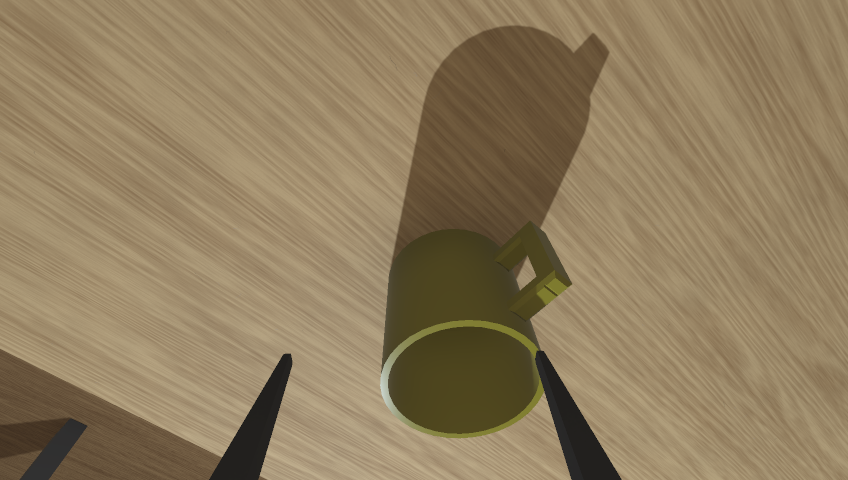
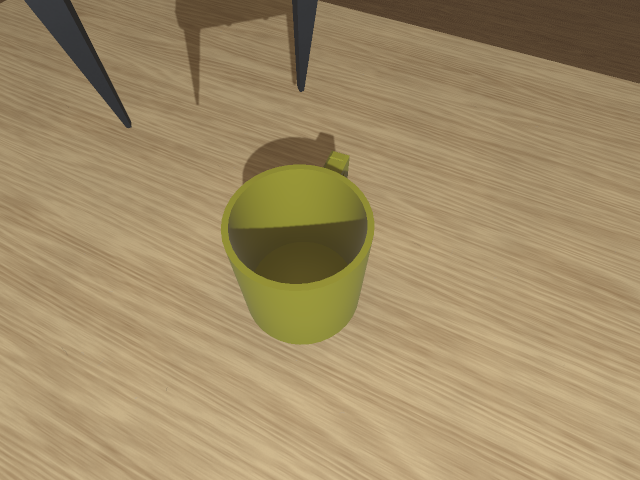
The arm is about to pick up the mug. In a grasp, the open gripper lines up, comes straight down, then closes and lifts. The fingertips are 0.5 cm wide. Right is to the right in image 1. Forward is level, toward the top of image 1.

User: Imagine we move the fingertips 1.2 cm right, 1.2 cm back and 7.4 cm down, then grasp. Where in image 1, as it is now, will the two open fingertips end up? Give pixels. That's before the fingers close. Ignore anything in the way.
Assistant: (354, 264) and (520, 263)

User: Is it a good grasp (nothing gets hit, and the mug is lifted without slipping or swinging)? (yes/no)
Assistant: no

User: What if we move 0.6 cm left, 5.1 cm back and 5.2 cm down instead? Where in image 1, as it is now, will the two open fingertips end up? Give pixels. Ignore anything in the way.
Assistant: (318, 356) and (485, 354)

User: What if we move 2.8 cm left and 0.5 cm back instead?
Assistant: (211, 369) and (453, 366)

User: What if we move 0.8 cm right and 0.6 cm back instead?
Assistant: (317, 371) and (555, 368)

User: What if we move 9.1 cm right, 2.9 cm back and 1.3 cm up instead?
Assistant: (561, 441) and (794, 437)

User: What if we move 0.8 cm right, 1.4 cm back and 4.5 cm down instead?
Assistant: (338, 307) and (524, 305)

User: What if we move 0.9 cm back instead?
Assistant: (295, 376) and (532, 373)

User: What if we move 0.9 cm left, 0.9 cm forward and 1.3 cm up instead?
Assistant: (247, 369) and (521, 365)

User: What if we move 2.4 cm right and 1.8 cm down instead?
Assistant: (368, 320) and (587, 318)
